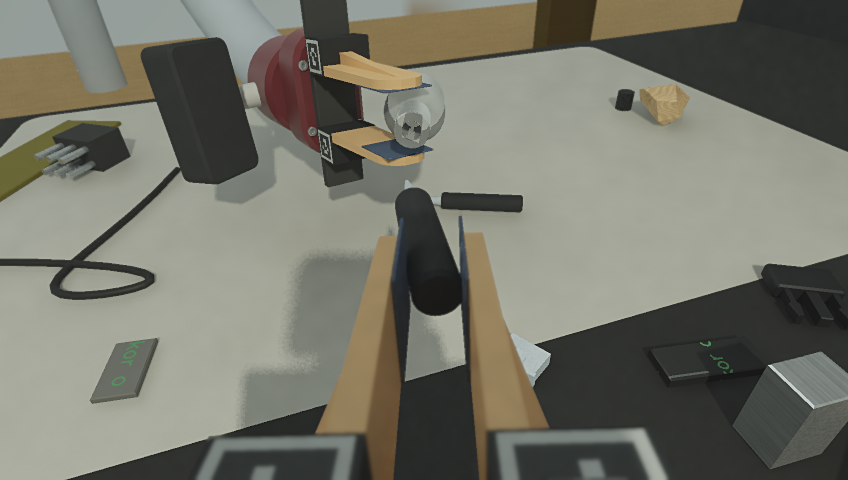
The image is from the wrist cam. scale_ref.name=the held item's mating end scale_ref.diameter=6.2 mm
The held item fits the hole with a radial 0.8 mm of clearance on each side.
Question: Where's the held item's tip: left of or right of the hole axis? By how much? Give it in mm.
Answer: 1.2 mm right
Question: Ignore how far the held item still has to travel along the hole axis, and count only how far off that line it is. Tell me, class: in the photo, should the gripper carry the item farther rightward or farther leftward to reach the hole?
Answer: It should carry it farther leftward.
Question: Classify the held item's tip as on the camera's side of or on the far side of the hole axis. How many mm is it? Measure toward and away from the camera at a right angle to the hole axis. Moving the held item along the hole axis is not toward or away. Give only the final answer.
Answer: 6.7 mm to the far side
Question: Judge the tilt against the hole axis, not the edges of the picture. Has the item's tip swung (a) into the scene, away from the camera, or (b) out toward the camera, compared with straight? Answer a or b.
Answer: a
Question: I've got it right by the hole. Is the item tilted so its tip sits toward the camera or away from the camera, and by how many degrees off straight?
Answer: Tip away from the camera, 4°
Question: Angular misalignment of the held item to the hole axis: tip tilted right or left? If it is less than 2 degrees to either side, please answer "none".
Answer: left
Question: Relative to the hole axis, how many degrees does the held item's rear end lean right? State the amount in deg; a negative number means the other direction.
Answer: 8
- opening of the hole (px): (411, 130)
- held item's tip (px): (406, 181)
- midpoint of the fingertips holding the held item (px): (433, 263)
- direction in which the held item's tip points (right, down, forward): [-0.12, -0.42, 0.90]
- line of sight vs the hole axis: 15 degrees
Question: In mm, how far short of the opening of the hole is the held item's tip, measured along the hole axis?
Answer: Hard to tell from nearly end-on: roughly 31 to 52 mm. A side view would help.
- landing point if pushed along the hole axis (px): (411, 147)
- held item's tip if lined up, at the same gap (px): (406, 161)
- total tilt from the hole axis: 8 degrees
